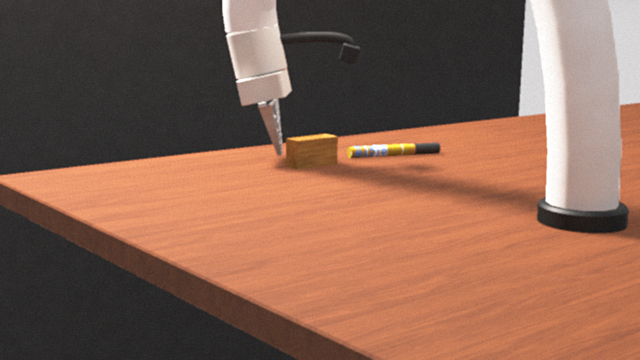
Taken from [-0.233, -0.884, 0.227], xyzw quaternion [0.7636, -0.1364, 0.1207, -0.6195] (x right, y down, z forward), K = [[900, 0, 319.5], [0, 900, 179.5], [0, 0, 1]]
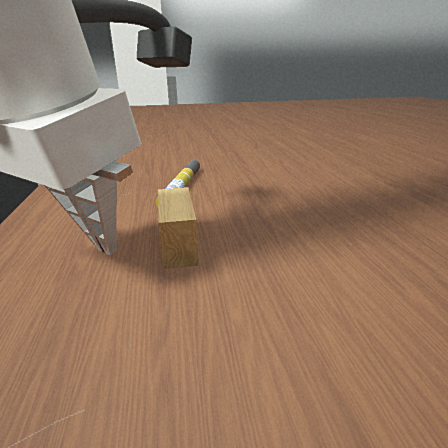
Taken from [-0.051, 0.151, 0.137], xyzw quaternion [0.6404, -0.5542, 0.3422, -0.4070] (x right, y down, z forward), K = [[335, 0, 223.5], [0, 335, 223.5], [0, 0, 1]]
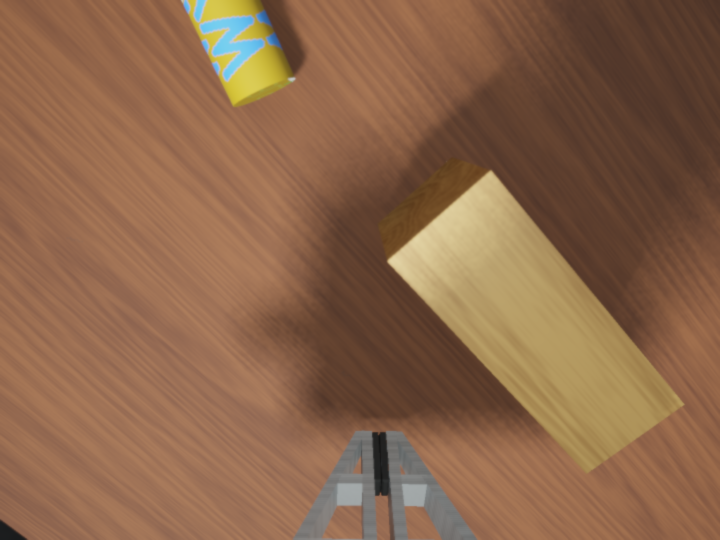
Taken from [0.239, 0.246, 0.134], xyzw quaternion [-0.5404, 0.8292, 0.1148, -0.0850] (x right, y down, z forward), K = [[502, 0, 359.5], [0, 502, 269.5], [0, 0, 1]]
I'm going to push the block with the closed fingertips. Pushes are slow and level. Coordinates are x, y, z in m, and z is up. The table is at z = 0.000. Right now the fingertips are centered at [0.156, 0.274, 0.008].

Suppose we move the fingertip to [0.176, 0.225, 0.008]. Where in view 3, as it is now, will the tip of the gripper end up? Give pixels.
[517, 314]

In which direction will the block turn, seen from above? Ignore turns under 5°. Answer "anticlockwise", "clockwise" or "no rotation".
anticlockwise
